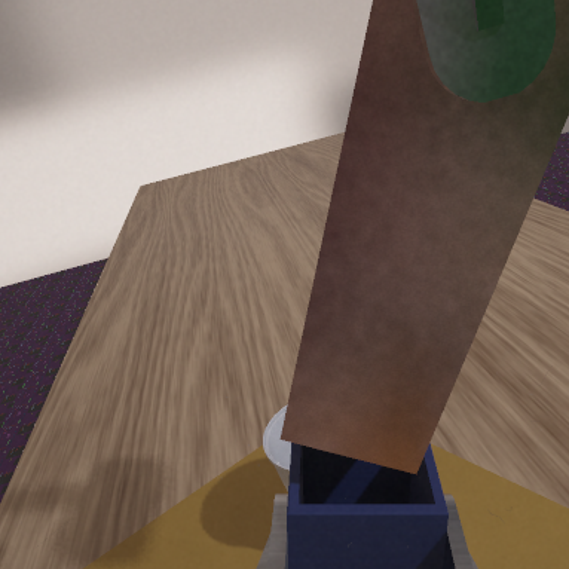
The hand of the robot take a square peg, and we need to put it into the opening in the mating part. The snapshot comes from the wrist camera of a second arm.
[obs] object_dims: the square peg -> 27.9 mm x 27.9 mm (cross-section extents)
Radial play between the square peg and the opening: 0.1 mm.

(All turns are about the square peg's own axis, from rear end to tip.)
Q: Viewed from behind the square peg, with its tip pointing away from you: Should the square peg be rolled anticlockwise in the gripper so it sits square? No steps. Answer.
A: Yes

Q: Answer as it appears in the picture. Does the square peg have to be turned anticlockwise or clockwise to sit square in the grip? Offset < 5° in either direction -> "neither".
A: Anticlockwise
